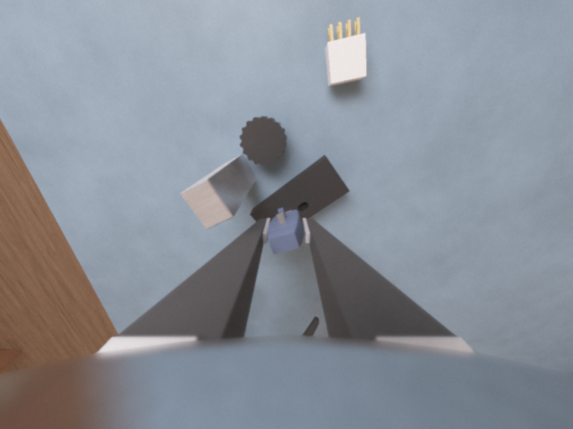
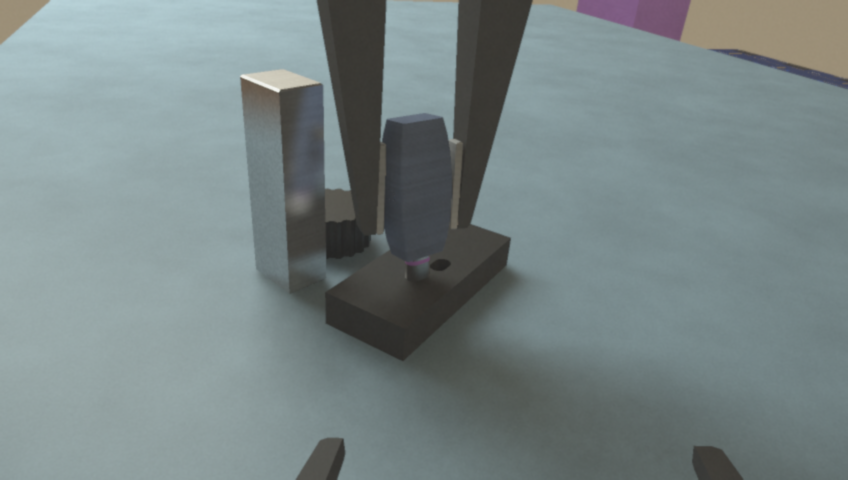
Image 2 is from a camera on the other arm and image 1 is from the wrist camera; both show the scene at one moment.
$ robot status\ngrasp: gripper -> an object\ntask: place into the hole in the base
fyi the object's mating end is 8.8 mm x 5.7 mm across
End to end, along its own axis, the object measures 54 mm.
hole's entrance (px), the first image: [303, 206]
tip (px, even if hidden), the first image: [289, 214]
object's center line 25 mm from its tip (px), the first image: [287, 225]
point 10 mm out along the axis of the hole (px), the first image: [303, 211]
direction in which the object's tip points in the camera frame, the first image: [0.07, -0.30, 0.95]
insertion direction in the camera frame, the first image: [0.03, -0.42, 0.90]
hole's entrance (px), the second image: [440, 264]
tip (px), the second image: [417, 277]
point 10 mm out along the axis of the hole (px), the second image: [442, 240]
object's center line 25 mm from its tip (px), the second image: [416, 207]
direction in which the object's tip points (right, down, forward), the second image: [0.01, 0.92, 0.39]
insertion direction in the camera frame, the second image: [-0.07, 0.87, 0.49]
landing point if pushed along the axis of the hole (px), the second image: [417, 278]
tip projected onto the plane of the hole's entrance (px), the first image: [289, 214]
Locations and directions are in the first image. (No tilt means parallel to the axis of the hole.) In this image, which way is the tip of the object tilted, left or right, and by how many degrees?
Right, 2 degrees
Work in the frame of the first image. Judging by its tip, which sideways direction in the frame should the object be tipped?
Left
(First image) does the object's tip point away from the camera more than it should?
yes
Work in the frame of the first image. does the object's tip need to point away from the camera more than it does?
no
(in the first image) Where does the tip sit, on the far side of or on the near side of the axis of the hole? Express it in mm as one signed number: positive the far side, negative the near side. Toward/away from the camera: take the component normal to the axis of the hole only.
6
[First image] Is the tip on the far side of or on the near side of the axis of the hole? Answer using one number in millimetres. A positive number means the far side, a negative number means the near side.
6
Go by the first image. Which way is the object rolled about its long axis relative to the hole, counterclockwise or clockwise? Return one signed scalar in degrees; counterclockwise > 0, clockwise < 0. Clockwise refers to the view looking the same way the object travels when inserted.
-20
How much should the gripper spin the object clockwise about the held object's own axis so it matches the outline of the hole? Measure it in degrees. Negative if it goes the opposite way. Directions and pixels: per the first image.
-20
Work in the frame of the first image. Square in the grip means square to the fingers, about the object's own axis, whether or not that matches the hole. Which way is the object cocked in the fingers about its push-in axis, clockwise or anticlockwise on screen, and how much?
anticlockwise, 18°
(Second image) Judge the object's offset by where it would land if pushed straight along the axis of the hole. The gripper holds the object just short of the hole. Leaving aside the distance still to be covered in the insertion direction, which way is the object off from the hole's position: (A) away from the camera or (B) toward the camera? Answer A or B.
B
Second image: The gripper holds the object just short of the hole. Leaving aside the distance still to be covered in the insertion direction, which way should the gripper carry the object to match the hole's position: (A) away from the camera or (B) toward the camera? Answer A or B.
A
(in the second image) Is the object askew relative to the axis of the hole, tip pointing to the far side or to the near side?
near side
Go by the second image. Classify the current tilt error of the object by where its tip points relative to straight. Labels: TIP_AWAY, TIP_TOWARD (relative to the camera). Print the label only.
TIP_TOWARD
